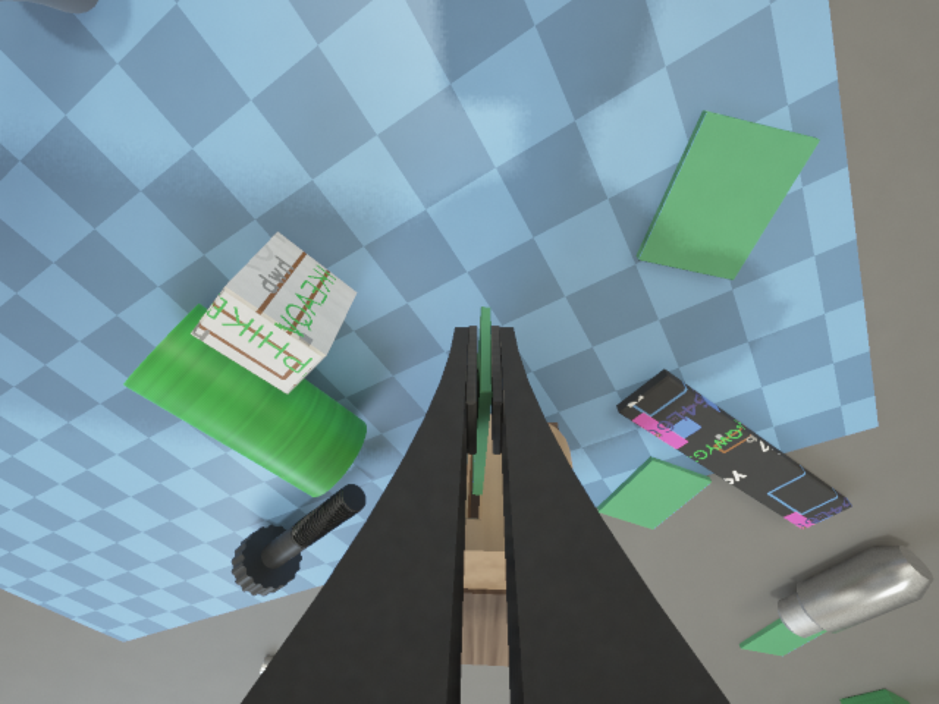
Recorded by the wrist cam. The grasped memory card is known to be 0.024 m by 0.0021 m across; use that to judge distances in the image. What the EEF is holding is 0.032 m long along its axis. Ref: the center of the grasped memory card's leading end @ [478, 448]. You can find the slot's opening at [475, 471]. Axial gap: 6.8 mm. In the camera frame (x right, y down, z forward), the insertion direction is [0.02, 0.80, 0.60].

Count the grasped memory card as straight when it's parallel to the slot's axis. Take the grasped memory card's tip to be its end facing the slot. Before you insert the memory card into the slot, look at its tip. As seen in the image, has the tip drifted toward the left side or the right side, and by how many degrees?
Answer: The left side, 3 degrees

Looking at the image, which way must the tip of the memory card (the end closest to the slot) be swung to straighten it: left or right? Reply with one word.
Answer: right
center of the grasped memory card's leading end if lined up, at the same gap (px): [474, 452]
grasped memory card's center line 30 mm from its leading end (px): [485, 352]
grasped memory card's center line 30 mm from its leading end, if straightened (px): [476, 344]
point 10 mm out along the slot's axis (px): [474, 443]
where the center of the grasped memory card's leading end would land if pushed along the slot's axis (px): [478, 467]

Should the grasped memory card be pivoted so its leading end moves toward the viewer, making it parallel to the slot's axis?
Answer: yes

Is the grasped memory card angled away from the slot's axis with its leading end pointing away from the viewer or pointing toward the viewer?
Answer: away

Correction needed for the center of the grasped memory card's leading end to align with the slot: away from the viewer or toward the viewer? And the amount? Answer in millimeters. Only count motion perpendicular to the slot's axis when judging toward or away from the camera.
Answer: toward, 1 mm
